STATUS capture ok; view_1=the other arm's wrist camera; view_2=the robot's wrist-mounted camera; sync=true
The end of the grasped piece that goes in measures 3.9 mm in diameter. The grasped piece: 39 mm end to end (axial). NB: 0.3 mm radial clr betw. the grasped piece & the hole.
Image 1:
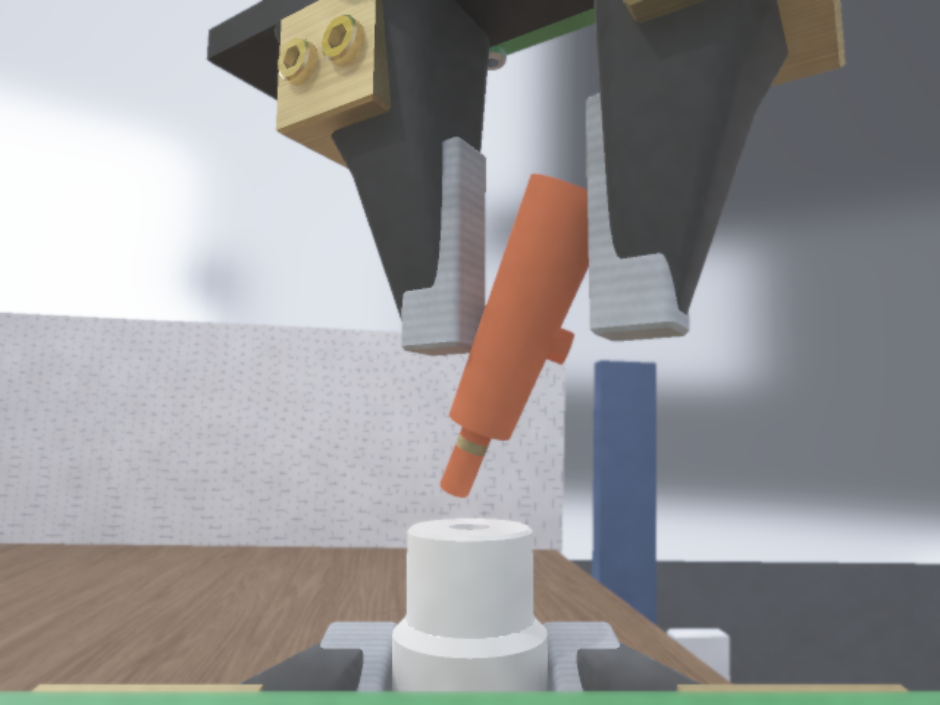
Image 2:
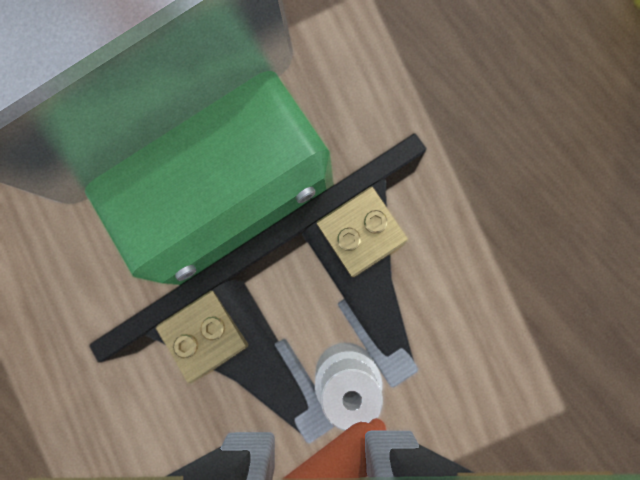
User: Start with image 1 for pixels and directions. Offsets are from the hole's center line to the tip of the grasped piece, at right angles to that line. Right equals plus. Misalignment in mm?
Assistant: -1.9 mm
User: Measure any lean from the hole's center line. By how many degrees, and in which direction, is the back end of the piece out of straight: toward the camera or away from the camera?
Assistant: 17°, toward the camera
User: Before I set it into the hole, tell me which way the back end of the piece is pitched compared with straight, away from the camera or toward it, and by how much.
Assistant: Toward the camera by 17°
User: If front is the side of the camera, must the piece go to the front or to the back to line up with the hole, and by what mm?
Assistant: To the front, 6.8 mm.
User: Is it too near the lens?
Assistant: No
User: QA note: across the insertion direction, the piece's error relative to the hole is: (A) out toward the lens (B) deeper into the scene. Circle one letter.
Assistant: B
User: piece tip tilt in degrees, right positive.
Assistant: -21
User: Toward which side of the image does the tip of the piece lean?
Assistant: Left
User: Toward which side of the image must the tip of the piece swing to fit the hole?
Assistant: Right
